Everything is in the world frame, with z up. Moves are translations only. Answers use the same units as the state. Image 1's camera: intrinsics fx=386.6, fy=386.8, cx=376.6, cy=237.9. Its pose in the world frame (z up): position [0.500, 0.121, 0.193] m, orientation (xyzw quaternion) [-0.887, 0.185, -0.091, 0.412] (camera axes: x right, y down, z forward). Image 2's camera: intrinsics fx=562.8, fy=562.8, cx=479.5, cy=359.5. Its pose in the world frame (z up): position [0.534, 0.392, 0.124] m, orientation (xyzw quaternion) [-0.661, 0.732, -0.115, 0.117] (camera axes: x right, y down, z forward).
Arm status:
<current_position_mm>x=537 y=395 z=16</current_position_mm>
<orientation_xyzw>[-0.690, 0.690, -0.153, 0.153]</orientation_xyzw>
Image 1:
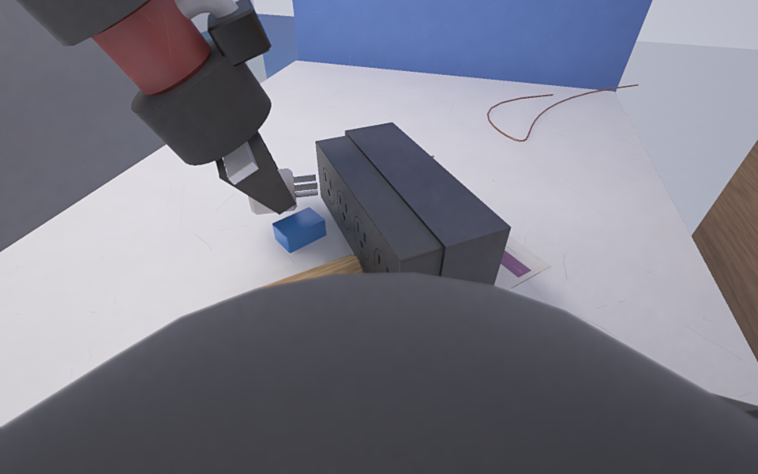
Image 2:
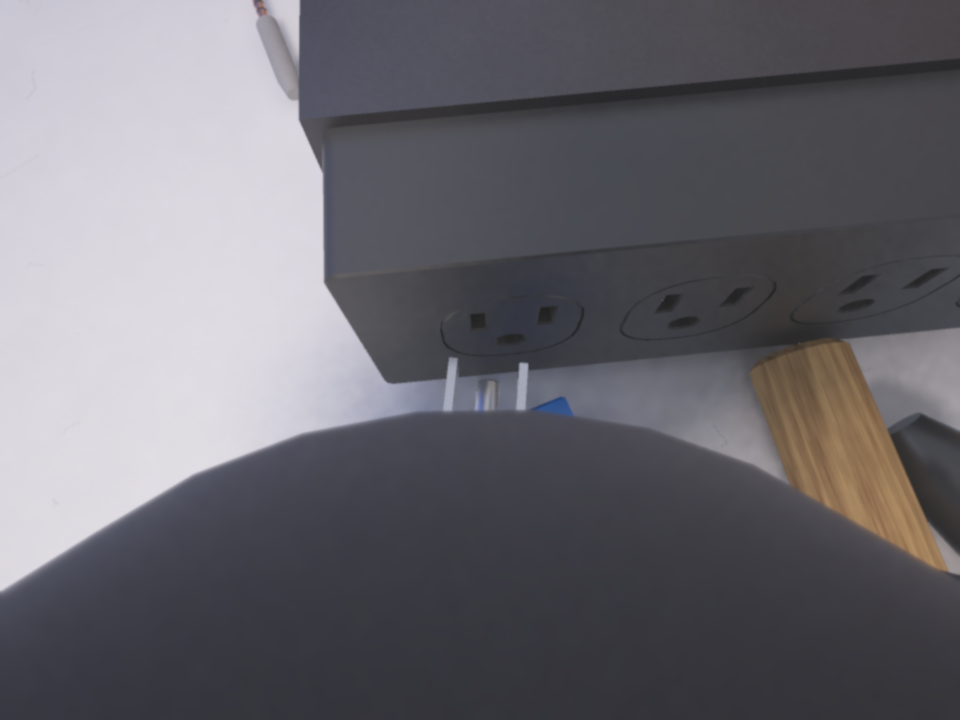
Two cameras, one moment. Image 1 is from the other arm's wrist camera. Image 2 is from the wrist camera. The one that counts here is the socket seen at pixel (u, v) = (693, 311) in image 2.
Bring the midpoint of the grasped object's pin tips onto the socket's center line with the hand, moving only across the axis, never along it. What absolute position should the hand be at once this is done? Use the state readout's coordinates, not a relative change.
x=537 y=354 z=17
